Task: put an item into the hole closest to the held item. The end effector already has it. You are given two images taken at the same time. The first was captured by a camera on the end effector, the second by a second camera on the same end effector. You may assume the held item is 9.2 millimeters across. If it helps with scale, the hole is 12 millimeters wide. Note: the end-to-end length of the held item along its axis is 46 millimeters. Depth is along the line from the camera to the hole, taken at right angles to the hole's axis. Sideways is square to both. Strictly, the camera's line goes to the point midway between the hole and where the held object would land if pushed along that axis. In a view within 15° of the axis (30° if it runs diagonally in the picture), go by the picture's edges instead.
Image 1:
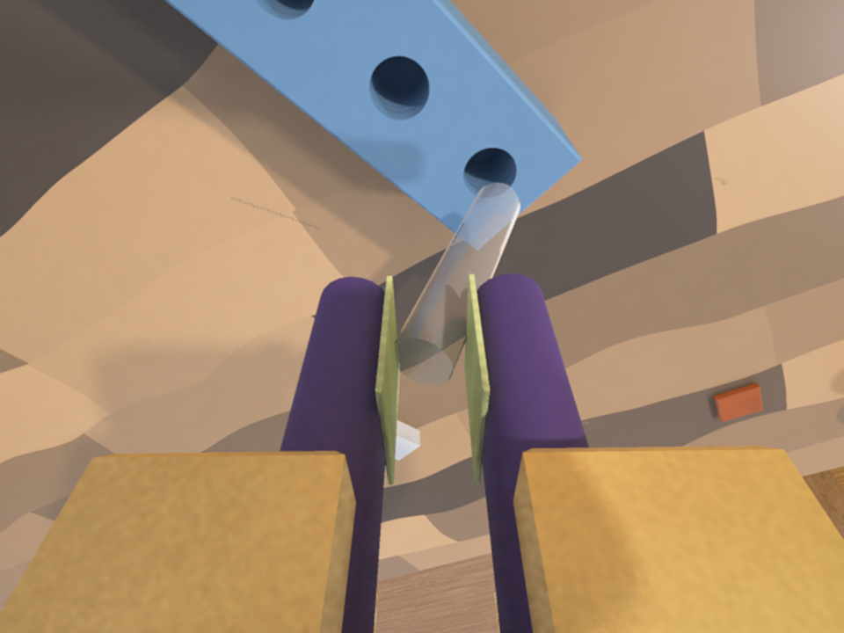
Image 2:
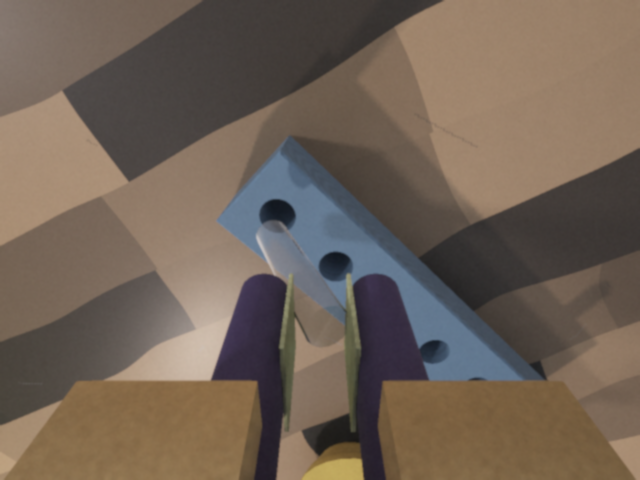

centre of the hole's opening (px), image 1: (489, 173)
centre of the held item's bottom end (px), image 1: (498, 201)
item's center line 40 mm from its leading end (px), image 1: (434, 334)
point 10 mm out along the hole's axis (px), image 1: (496, 195)
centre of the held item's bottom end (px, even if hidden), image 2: (271, 233)
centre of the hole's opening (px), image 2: (277, 216)
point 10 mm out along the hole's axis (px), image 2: (272, 228)
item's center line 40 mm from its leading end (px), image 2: (317, 310)
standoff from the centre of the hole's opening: 13.1 mm
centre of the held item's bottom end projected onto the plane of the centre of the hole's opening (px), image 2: (277, 216)
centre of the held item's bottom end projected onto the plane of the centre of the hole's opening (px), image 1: (489, 173)
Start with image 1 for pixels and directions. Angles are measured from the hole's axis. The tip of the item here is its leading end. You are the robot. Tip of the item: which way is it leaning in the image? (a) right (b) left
a
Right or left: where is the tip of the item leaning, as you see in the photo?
right
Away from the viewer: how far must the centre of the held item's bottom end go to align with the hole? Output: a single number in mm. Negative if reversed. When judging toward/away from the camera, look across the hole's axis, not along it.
0.1
